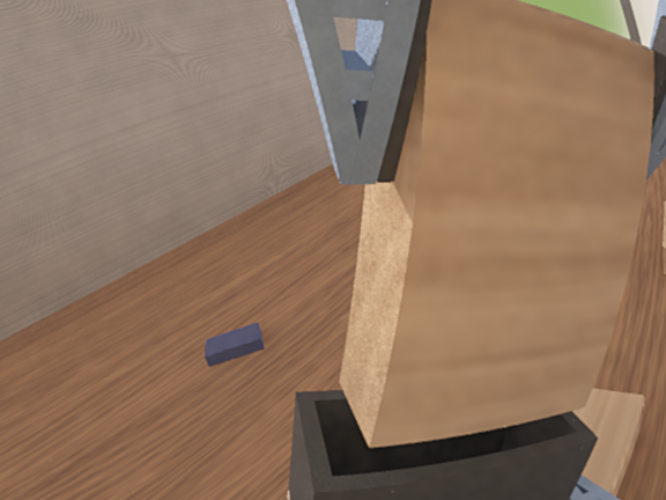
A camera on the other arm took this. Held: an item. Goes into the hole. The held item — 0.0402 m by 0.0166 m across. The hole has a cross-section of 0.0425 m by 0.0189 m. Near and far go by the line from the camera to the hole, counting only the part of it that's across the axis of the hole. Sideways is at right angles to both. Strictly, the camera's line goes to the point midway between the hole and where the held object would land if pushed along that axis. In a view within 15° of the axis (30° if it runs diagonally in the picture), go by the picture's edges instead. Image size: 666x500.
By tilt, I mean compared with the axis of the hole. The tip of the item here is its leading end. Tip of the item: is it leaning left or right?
Left.
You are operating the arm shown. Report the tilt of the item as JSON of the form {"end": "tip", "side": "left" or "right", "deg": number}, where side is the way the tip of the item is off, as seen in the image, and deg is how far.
{"end": "tip", "side": "left", "deg": 2.5}
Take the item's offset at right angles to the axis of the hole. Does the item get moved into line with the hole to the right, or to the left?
left
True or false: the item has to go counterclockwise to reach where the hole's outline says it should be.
False.
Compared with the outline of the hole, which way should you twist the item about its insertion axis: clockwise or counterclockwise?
Twist it clockwise.
